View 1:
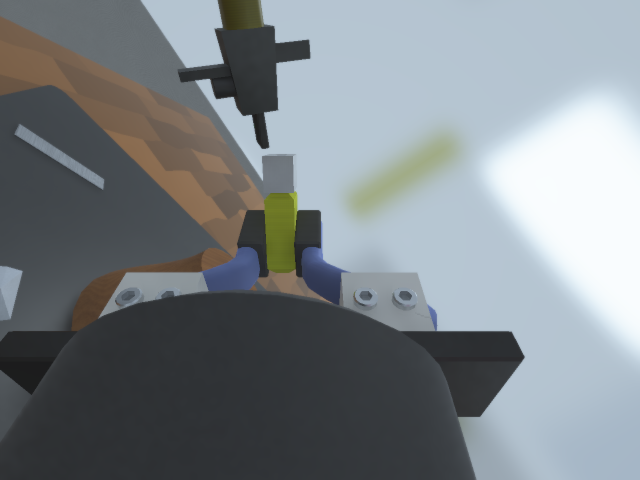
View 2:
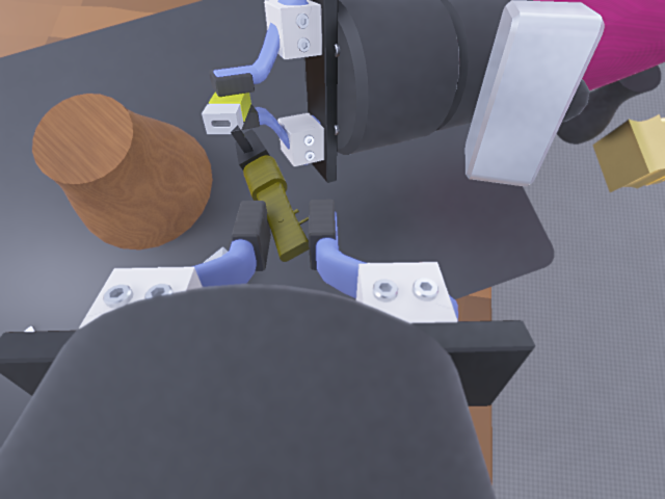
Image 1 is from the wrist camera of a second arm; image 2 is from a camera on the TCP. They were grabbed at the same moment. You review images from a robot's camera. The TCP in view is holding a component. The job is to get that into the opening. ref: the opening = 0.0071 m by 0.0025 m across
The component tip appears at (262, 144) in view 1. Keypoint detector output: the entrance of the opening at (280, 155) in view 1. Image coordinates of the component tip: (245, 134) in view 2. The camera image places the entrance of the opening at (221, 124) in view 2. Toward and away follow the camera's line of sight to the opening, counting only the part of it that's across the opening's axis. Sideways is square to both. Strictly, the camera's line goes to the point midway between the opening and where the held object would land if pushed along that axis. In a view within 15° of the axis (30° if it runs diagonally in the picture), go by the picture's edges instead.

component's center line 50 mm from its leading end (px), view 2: (280, 217)
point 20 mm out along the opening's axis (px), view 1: (277, 73)
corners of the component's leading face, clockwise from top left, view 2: (236, 136), (252, 128), (254, 132), (239, 140)
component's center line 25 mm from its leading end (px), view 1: (242, 21)
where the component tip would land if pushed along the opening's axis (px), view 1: (263, 156)

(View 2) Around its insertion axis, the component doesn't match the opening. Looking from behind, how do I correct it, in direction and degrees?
Clockwise by 20.8°

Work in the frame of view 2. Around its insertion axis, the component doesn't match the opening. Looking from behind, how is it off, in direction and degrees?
Counter-clockwise by 20.8°
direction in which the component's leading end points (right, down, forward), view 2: [-0.36, -0.68, 0.63]
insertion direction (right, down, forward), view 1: [0.00, 0.96, 0.29]
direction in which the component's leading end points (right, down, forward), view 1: [0.06, 0.80, 0.60]

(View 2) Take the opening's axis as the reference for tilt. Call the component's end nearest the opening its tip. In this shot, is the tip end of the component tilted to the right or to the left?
It's tilted to the left.

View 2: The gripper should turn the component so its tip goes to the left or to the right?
So the tip goes to the right.
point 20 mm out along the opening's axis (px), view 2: (208, 149)
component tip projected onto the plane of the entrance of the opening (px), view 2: (247, 131)

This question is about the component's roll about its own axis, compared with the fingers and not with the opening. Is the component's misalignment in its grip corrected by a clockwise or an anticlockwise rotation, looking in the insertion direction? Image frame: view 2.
Clockwise

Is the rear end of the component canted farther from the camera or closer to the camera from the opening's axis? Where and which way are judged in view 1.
closer
